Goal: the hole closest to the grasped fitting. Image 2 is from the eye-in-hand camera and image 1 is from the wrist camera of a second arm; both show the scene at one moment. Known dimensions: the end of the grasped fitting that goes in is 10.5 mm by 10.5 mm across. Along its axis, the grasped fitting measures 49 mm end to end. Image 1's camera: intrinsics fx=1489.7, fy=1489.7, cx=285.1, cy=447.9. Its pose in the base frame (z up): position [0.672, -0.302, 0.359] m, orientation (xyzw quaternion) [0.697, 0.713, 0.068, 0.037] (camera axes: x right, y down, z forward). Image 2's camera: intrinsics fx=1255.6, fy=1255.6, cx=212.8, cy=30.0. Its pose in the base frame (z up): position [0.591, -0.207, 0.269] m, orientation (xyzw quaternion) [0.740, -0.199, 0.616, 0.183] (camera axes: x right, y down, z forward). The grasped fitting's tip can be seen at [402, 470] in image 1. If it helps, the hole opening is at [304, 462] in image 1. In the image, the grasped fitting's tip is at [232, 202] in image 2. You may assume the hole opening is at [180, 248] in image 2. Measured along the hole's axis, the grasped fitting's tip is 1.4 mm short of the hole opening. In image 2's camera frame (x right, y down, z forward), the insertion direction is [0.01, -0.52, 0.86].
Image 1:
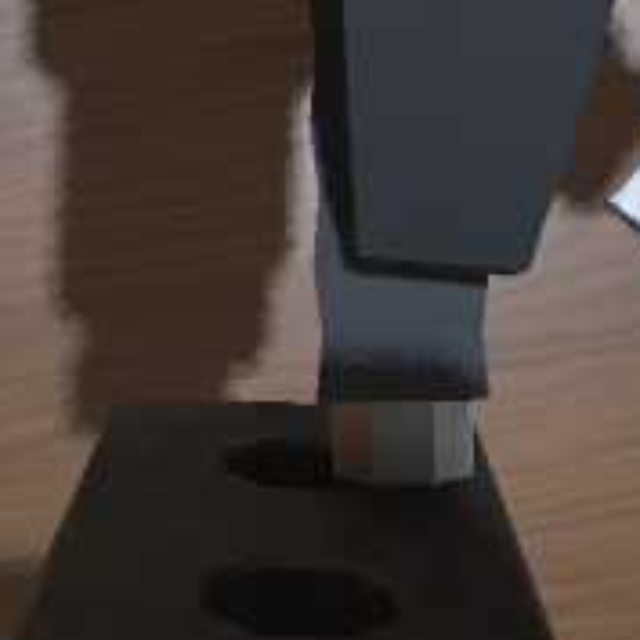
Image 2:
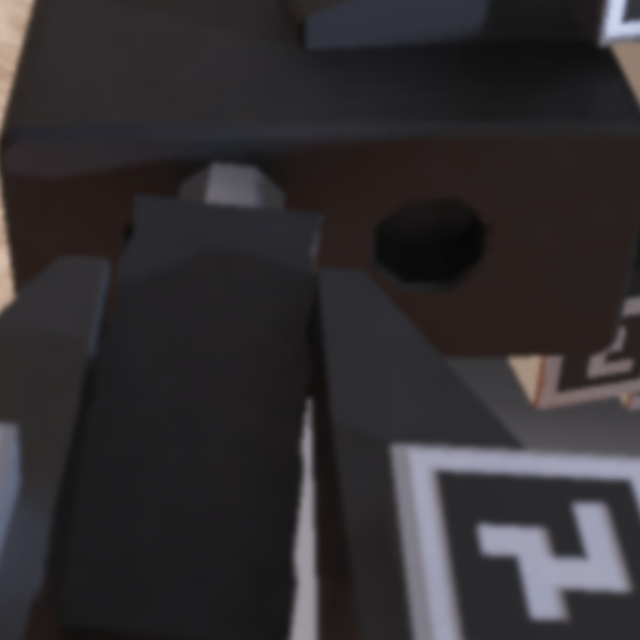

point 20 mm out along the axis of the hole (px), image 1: [313, 210]
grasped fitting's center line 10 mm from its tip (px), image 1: [400, 339]
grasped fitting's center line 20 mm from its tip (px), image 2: [209, 354]
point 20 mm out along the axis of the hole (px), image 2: [174, 392]
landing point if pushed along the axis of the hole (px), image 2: [232, 193]
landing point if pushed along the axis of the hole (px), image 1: [401, 488]
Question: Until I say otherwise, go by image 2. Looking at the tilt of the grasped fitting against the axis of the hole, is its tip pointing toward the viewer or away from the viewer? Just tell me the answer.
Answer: toward
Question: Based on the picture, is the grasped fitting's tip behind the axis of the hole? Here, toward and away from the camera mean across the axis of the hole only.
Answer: no
